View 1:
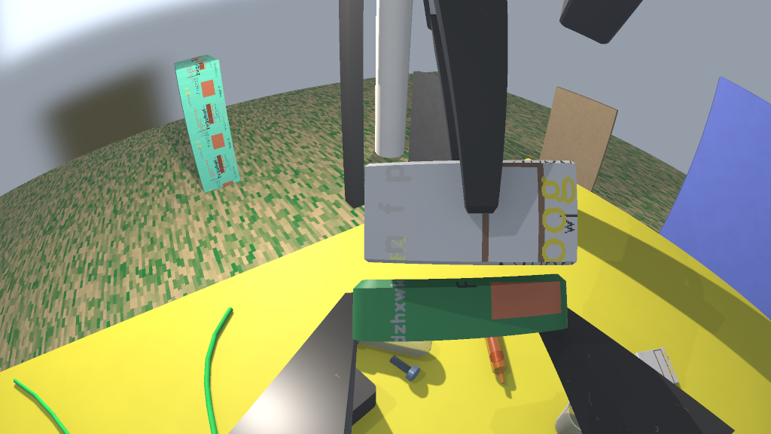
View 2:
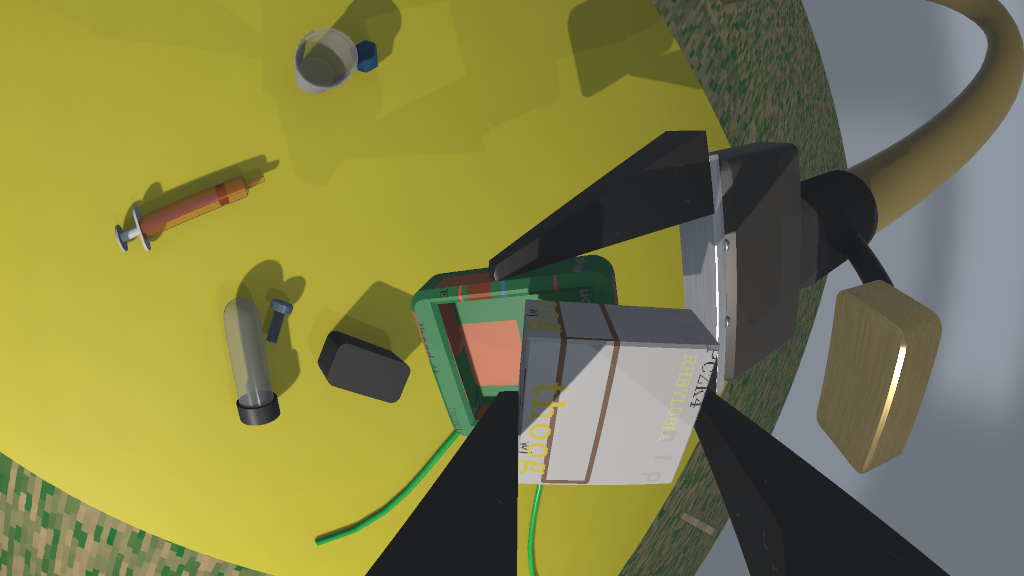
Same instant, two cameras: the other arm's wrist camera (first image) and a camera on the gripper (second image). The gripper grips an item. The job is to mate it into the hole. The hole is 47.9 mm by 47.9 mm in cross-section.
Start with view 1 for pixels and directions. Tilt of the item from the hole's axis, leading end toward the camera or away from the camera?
away

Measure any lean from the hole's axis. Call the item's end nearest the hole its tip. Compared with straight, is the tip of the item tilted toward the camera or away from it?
The tip is tilted 12° away from the camera.

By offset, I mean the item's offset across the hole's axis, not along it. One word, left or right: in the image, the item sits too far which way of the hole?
right

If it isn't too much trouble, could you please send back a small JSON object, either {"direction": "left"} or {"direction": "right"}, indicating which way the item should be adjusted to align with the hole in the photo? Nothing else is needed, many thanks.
{"direction": "left"}

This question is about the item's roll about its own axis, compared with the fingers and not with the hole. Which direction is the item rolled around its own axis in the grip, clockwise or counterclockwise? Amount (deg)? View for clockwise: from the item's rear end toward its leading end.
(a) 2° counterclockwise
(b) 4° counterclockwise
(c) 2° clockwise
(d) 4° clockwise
d

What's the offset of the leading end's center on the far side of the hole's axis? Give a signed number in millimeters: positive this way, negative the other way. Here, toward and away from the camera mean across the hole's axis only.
-24.0

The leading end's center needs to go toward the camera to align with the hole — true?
no

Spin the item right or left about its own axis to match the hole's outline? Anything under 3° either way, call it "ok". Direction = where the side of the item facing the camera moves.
right

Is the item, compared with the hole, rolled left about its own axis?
yes

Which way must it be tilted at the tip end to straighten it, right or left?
right

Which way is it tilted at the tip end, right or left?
left
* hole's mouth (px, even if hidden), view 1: (454, 283)
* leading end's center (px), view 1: (470, 255)
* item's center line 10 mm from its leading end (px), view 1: (470, 220)
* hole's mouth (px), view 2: (523, 366)
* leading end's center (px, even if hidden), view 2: (598, 376)
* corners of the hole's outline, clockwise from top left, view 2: (435, 306), (587, 291), (605, 420), (473, 422)
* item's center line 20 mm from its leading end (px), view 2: (610, 418)
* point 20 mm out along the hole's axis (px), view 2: (508, 405)
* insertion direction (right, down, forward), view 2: [0.24, -0.42, 0.87]
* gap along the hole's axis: 6.5 mm
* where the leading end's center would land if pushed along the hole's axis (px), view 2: (600, 364)
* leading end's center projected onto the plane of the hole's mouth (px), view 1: (471, 278)
